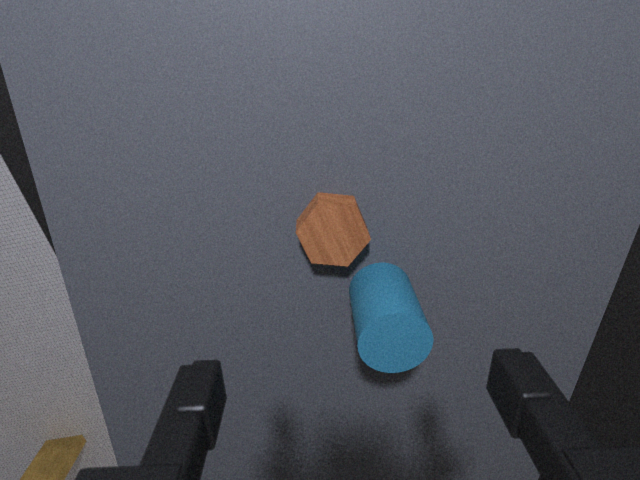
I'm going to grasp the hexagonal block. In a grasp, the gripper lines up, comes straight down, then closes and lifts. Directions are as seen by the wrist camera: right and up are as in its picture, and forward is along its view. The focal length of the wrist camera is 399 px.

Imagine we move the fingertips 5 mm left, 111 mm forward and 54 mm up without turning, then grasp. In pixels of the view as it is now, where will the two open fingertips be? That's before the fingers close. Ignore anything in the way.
(261, 215) and (396, 211)

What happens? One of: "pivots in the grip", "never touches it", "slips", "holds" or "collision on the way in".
never touches it
